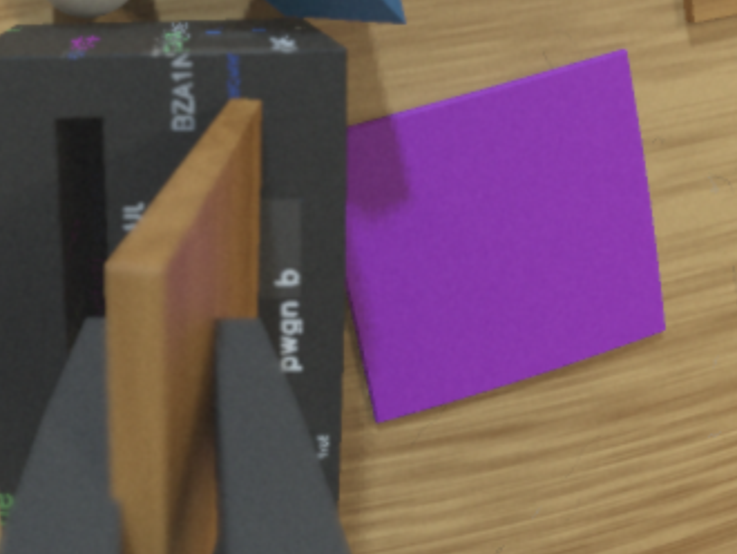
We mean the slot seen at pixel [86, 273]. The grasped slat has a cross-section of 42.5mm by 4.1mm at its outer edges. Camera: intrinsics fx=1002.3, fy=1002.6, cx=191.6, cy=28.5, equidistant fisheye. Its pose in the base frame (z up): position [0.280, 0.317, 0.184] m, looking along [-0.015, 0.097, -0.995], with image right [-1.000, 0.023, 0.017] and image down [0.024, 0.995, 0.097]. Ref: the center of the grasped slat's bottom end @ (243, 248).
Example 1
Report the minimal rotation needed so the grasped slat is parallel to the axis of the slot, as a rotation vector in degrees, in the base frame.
[0, -10, 0]
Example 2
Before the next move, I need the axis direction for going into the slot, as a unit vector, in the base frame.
[0.00, 0.00, -1.00]
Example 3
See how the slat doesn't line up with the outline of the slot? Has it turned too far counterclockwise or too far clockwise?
clockwise
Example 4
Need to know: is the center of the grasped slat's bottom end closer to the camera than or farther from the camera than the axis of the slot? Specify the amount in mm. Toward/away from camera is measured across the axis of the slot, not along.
Closer, 4.7 mm
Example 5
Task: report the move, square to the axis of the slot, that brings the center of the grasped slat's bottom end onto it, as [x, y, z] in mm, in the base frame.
[22.4, 3.4, 0.0]
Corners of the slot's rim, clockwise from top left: (55, 119), (102, 118), (116, 412), (72, 412)
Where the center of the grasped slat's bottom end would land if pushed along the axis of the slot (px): (243, 247)
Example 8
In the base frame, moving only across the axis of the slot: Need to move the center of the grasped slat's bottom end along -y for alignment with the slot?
No
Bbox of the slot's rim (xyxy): [55, 118, 116, 412]
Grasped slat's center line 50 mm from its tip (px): (182, 410)
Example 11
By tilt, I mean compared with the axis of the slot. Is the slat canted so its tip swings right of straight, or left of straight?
Right
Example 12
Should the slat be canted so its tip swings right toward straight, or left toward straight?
Left
